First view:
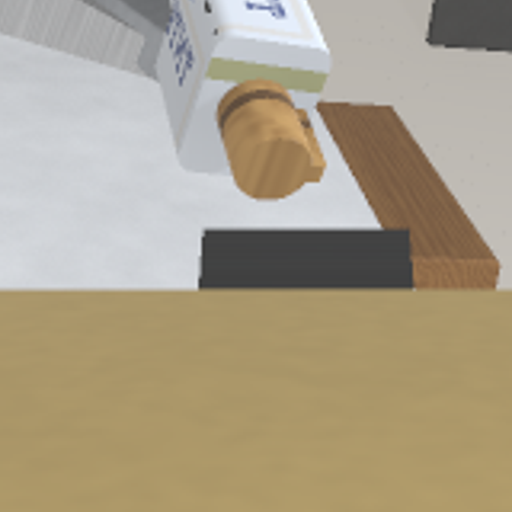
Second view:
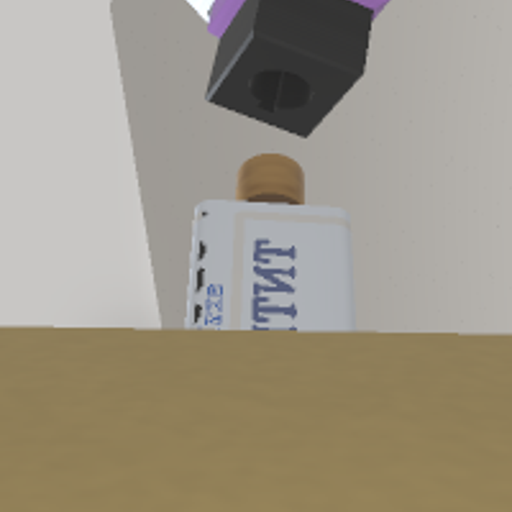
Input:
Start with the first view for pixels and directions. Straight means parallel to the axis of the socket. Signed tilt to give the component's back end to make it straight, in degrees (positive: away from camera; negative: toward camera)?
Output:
-4°

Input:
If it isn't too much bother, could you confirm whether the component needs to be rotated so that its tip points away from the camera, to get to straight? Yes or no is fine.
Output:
Yes

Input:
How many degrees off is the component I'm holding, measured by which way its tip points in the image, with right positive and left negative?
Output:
13°

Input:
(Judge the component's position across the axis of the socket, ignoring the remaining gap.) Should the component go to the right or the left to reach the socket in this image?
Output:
The right

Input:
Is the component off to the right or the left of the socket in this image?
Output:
The left

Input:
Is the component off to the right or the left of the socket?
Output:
It's off to the left.
